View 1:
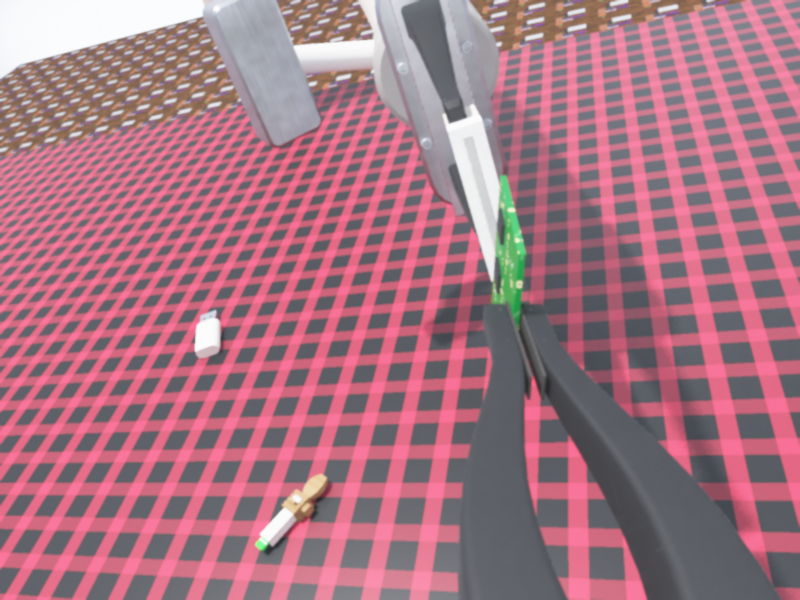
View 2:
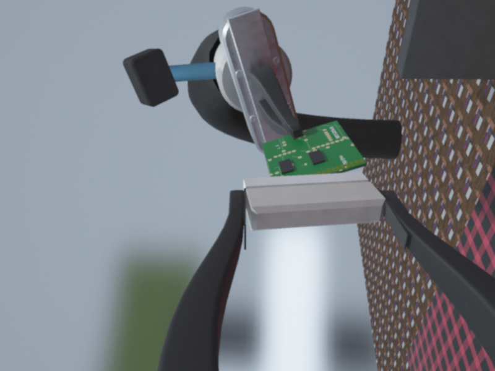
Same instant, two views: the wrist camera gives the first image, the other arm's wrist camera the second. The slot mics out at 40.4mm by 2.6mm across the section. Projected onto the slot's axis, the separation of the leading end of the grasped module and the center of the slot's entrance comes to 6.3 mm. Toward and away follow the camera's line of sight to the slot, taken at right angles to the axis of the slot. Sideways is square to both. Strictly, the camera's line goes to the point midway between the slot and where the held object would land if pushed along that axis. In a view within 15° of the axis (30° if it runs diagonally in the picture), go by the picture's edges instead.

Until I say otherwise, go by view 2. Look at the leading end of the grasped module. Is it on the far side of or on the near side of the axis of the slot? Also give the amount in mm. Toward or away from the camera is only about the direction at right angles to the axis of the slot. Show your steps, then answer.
View 2: leading end at (320, 178), slot at (302, 186)
View 1: leading end at (498, 241), slot at (487, 205)
Let g be the gap along the axis, d the offset away from view 2's camera, and s the offset to the right in view 2
s ≈ 7.6 mm
In view 2 it looks -0.7 mm out along the axis: 0.51 g - 0.86 d + 0.04 s = -0.7
In view 1 it looks 10.6 mm out along the axis: 0.35 g + 0.56 d + 0.76 s = 10.6
Solving: g = 6.1 mm, d = 4.8 mm
So: Far side, 4.8 mm

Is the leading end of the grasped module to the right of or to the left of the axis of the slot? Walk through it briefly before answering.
Leading end at (320, 178), slot at (302, 186)
Gap along the axis ≈ 6.3 mm
Pushed straight in, it lands at (324, 185)
Its miss has a component of 19.3 px right
Scale that way ≈ 2.54 px/mm
Offset = 19.3 / 2.54 = 7.6 mm
So: Right

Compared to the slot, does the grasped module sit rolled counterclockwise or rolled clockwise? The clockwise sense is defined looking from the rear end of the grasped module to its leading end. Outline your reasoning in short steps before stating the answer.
Across its leading end, its midline runs from (274, 191) to (366, 164)
Matched to the slot, that would run from (272, 179) to (366, 176)
So it's rolled about 17° clockwise
So: Clockwise

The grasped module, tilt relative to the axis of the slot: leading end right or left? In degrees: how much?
Left, 5°

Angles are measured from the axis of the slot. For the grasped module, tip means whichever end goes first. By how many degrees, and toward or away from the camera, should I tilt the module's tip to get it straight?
2 degrees, toward the camera.

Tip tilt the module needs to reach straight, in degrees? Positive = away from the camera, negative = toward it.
-2°

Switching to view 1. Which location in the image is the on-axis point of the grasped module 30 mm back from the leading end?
(508, 296)

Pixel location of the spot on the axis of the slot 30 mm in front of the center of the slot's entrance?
(501, 245)

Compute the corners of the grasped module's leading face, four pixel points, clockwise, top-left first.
(500, 175), (506, 175), (496, 301), (491, 301)

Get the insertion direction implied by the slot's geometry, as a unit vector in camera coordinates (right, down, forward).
[0.00, -0.45, 0.89]

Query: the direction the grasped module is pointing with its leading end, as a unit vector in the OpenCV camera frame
[0.05, -0.51, 0.86]

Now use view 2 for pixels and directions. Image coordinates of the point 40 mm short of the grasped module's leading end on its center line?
(301, 138)

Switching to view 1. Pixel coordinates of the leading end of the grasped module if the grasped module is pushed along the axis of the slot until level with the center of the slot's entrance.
(495, 233)
